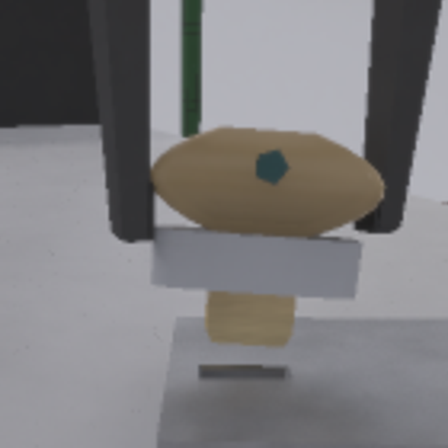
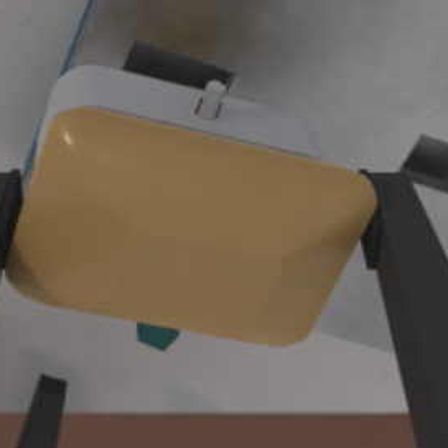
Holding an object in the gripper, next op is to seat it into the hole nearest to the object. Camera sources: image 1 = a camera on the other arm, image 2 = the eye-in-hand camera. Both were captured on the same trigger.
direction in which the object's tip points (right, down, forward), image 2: [-0.08, -0.46, 0.88]
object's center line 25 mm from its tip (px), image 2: (183, 180)
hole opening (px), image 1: (244, 372)
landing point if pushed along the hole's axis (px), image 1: (244, 372)
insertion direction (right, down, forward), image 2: [0.00, -0.49, 0.87]
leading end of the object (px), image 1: (245, 342)
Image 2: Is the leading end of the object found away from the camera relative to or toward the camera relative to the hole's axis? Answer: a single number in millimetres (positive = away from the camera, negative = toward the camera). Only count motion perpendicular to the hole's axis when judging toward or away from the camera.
0
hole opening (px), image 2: (175, 83)
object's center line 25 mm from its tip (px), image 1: (255, 243)
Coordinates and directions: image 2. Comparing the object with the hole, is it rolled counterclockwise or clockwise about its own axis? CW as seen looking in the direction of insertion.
counterclockwise
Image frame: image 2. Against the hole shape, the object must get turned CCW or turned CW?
CW
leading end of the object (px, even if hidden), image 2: (174, 105)
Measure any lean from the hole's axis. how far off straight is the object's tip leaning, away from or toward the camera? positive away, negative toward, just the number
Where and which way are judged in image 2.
+2°
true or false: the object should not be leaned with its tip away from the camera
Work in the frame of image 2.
true
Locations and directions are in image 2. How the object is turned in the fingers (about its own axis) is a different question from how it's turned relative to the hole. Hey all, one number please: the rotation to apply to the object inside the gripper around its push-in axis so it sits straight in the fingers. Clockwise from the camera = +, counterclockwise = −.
-19°
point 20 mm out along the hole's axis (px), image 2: (173, 140)
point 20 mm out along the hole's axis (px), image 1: (247, 296)
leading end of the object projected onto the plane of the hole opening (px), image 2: (174, 83)
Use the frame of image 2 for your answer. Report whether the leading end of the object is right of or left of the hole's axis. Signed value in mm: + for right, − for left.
0
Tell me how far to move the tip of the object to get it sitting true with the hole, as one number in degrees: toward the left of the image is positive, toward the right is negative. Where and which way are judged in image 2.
-5°
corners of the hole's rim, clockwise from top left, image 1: (202, 365), (285, 366), (289, 378), (201, 377)
